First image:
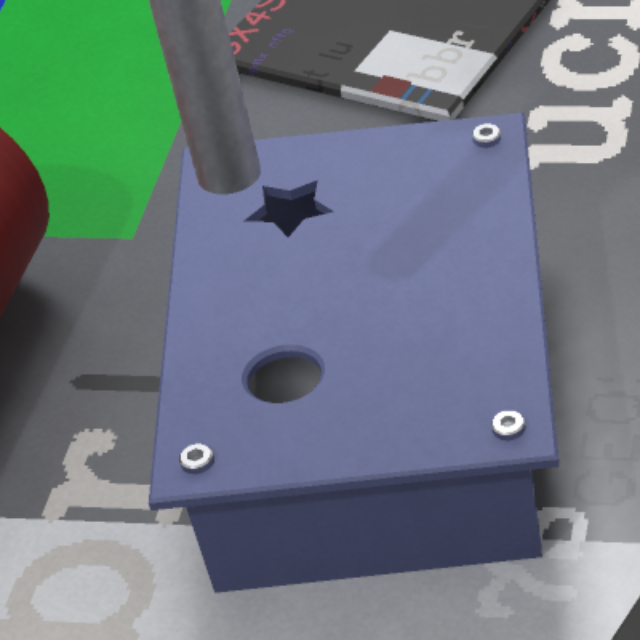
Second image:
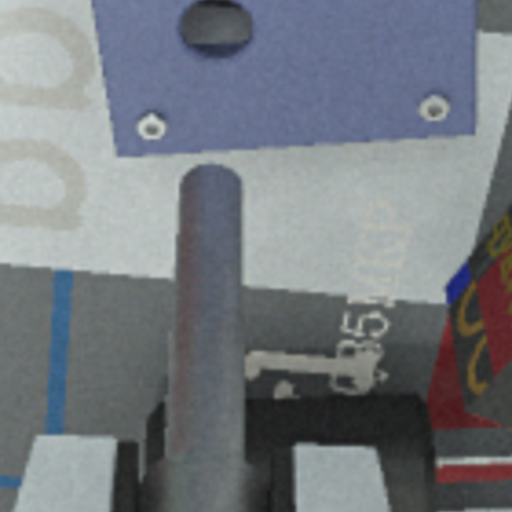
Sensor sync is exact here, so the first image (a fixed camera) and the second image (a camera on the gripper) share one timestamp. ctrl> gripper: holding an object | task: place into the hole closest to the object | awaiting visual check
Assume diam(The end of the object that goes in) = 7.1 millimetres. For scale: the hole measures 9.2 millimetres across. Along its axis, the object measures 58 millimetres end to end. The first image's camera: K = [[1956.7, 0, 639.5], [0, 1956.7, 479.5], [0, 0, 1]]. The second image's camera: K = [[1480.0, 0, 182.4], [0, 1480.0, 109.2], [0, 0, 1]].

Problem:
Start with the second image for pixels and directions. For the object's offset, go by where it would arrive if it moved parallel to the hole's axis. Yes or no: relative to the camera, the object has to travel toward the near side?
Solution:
Yes
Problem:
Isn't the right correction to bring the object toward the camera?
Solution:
Yes
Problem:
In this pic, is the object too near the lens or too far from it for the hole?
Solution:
Too far
